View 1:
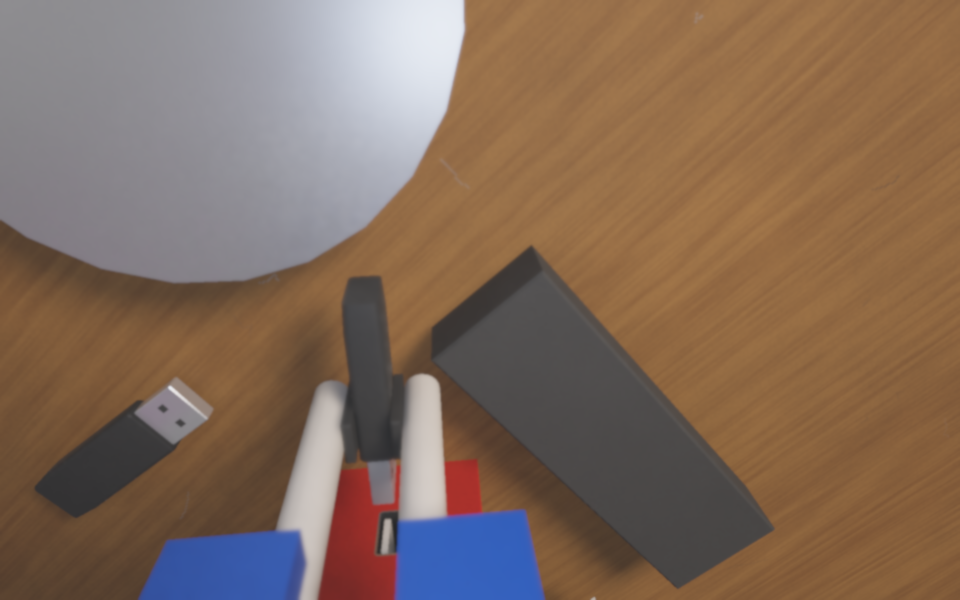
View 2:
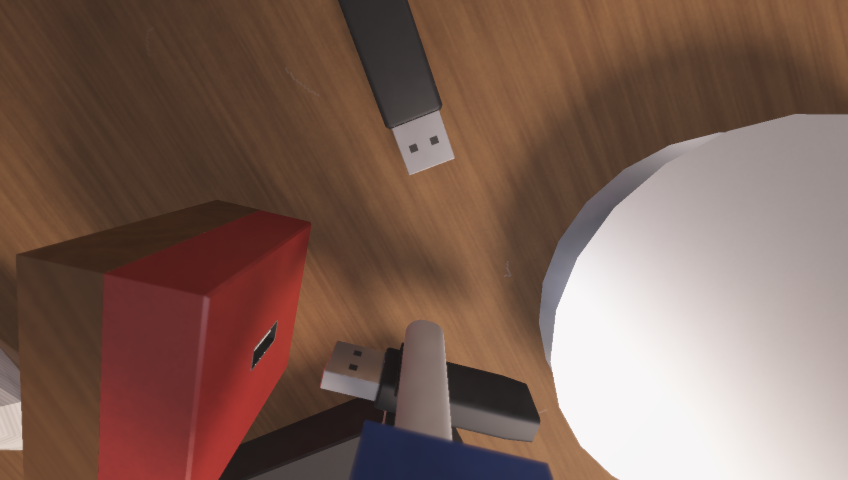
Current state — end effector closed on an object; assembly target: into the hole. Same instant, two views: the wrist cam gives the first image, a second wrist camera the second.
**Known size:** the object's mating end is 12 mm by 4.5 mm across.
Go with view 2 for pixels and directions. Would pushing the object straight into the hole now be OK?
Not yet. Shift the object 1.0 mm up in the image. Then slide it straight in.
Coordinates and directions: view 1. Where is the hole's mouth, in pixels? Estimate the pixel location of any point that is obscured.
(389, 532)
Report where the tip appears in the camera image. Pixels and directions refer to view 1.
(384, 484)
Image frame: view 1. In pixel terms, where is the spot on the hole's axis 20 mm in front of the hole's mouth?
(379, 463)
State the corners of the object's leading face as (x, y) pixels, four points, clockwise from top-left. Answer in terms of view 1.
(376, 467), (396, 465), (394, 503), (372, 505)
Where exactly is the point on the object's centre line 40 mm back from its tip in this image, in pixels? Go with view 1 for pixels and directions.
(366, 322)
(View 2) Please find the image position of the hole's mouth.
(265, 343)
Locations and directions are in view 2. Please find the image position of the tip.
(328, 362)
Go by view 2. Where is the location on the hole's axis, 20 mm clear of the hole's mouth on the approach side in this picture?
(353, 362)
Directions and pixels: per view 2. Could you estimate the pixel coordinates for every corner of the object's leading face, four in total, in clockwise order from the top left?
(336, 339), (333, 355), (319, 388), (323, 370)
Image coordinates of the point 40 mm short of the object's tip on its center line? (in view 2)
(499, 404)
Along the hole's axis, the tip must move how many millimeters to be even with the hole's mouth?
14.7 mm
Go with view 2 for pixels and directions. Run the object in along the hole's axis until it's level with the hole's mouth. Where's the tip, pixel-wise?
(263, 348)
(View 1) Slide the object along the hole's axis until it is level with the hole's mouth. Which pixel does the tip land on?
(392, 534)
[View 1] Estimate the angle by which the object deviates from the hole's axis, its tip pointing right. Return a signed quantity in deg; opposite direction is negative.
-1
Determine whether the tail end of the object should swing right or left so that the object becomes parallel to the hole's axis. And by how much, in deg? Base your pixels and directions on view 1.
Left, 1°
